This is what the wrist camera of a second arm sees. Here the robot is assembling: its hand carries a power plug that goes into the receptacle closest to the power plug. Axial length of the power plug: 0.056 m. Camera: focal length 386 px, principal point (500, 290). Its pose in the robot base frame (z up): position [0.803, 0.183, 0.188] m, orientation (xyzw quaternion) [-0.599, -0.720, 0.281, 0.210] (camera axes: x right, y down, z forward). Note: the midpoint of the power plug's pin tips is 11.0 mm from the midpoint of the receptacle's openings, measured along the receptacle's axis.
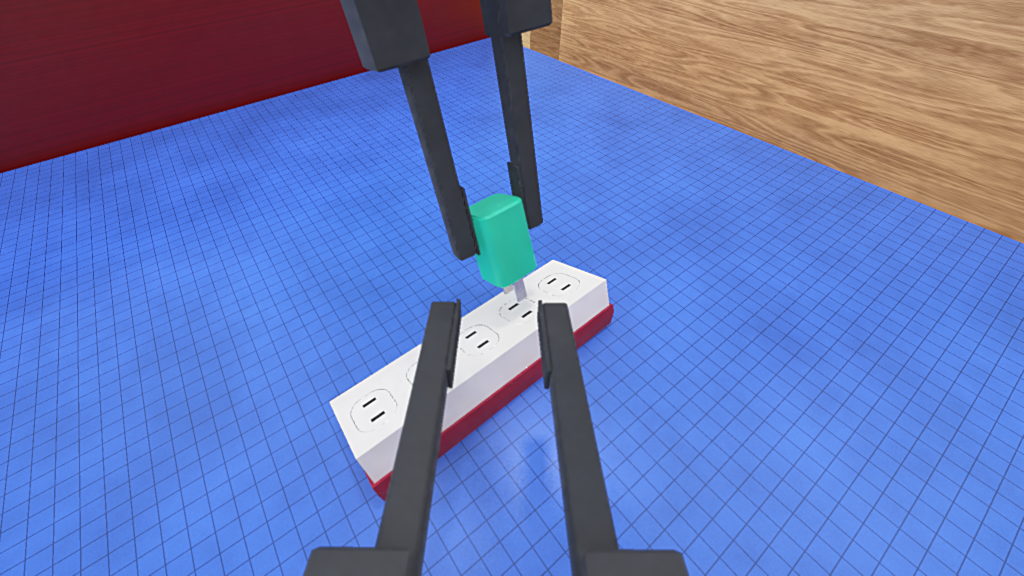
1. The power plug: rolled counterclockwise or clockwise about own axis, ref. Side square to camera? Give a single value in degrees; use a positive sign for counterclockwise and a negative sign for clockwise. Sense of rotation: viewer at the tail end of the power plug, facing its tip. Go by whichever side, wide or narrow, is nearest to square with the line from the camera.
30
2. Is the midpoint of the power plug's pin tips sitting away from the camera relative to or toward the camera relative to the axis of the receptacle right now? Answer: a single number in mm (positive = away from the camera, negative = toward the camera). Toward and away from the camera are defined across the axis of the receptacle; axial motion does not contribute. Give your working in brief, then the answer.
Tip at (515, 295), receptacle at (520, 310)
Gap along the axis ≈ 11.0 mm
Pushed straight in, it lands at (519, 310)
Its miss has a component of 0.3 px toward the camera
Scale that way ≈ 0.98 px/mm
Offset = 0.3 / 0.98 = 0.3 mm
=> -0.3
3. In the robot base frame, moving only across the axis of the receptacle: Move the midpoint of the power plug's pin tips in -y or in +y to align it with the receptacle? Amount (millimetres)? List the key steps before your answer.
Move right ≈ 0.1 mm, along [-0.36, 0.92, 0.17]
Move away from the camera ≈ 0.3 mm, along [-0.91, -0.30, -0.30]
y: 0.1 × 0.92 + 0.3 × -0.3 = 0.0 mm
=> 0.0 mm
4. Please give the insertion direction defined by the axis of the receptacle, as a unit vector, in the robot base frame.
[0.22, 0.26, -0.94]
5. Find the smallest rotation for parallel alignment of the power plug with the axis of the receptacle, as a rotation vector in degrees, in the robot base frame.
[0, 0, 0]
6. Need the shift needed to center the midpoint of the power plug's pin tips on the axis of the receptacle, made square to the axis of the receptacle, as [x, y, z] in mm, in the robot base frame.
[-0.3, 0.0, -0.1]
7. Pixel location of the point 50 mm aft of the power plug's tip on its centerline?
(493, 216)
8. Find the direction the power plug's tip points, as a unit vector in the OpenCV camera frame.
[0.25, 0.81, 0.53]
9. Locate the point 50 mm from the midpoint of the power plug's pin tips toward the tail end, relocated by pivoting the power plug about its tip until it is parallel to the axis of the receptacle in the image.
(493, 216)
